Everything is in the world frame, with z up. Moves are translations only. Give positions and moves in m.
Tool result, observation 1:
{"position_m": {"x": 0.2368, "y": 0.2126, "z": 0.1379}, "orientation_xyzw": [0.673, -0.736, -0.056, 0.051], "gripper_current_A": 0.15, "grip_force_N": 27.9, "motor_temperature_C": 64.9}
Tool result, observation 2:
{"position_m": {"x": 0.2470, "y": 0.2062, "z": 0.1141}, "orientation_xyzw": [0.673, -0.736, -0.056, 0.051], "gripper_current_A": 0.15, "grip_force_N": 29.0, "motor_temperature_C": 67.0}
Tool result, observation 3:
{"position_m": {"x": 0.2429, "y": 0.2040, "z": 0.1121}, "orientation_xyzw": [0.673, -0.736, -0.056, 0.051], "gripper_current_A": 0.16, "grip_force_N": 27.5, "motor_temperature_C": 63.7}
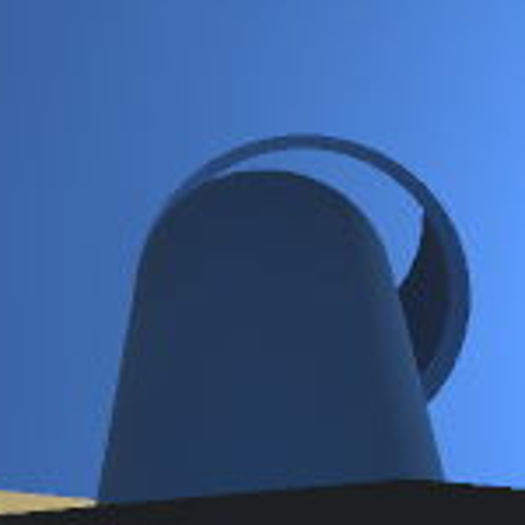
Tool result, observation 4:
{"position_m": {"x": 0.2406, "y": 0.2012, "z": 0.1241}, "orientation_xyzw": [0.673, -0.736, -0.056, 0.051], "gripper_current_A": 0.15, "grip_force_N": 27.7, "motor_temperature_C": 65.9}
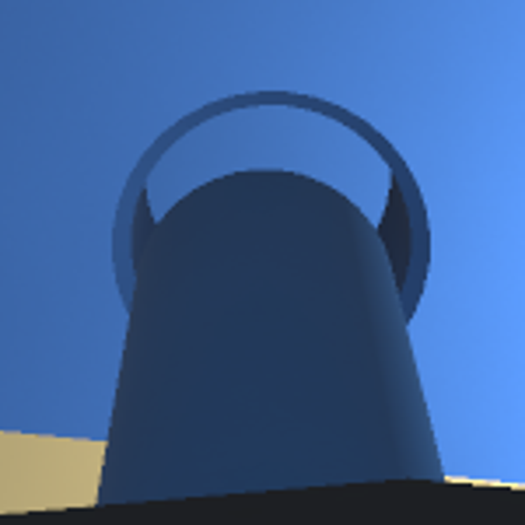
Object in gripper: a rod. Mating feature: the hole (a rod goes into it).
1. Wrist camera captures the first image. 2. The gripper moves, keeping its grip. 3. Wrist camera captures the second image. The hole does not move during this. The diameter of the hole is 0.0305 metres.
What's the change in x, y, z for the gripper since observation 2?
{"x": -0.0064, "y": -0.0050, "z": 0.0100}
